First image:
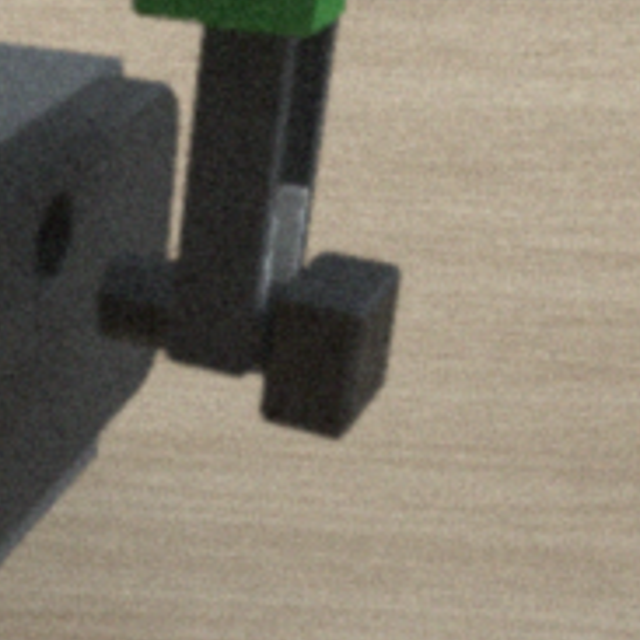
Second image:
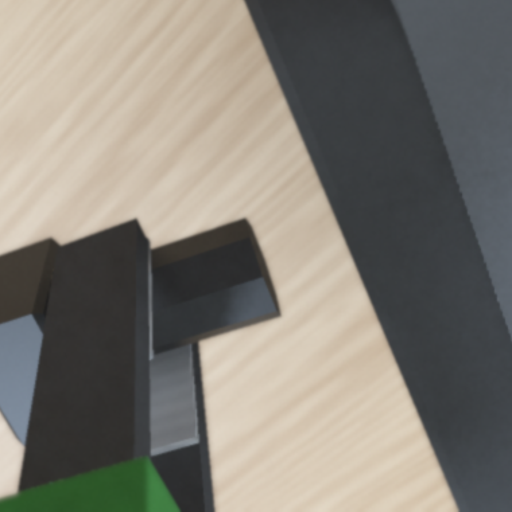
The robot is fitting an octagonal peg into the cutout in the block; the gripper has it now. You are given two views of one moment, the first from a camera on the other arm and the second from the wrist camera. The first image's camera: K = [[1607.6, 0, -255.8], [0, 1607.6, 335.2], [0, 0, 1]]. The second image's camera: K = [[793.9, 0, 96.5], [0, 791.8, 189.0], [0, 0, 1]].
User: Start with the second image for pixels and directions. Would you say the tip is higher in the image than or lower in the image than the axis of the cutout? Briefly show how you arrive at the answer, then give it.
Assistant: Tip at [264, 266], cutout at [358, 272]
Gap along the axis ≈ 10.9 mm
Pushed straight in, it lands at [343, 237]
Its miss has a component of 37.2 px up in the image
Scale that way ≈ 8.07 px/mm
Offset = 37.2 / 8.07 = 4.6 mm
So: Higher
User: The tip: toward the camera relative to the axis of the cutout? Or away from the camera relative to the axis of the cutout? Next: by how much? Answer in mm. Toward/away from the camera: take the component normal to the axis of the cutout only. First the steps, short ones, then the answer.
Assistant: The second image: tip at [264, 266], cutout at [358, 272]
The first image: tip at [114, 293], cutout at [54, 242]
Let g be the gap along the axis, d the offset away from the second image's camera, and s the offset downward in the second image
s ≈ -4.6 mm
In the second image it looks 10.8 mm out along the axis: 1.0 g = 10.8
In the first image it looks 6.0 mm across the axis (down is positive): 0.55 d - 0.84 s = 6.0
Solving: g = 10.8 mm, d = 3.9 mm
So: Away, 3.9 mm
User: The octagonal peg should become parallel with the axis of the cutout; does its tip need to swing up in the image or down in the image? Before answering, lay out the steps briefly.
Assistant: Tip at [264, 266]
30 mm back along its center line: [59, 331]
If it were straight, that would be at [64, 340]
The difference has a component of 9.2 px up in the image
At about 7.13 px/mm, that's 9.2 / 7.13 = 1.3 mm
Its back end leans asin(1.3 / 30) = 2° that way, so its tip points down in the image
So: Up
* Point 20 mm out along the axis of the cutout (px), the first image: [178, 265]
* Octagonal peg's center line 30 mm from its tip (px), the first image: [306, 337]
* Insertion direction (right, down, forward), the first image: [-0.84, -0.21, 0.51]
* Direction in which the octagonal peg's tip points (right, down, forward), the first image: [-0.81, -0.23, 0.54]
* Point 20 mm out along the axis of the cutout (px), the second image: [207, 325]
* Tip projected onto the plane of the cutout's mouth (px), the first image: [48, 280]
